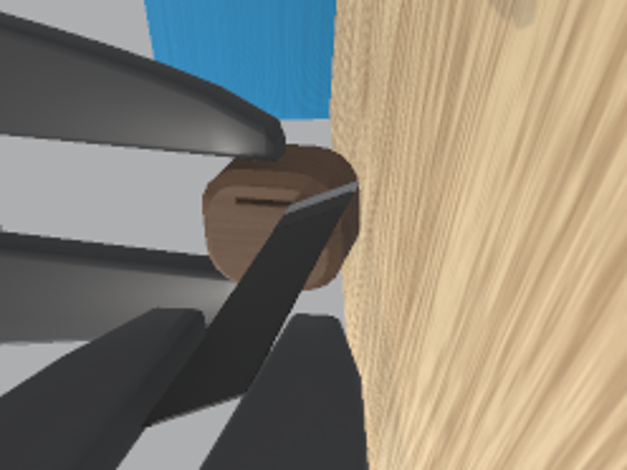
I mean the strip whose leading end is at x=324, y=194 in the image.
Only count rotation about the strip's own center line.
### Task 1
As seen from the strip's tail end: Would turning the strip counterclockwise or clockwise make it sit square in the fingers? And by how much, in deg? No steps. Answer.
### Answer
Clockwise, 21.9°
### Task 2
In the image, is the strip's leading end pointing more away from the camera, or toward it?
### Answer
Away
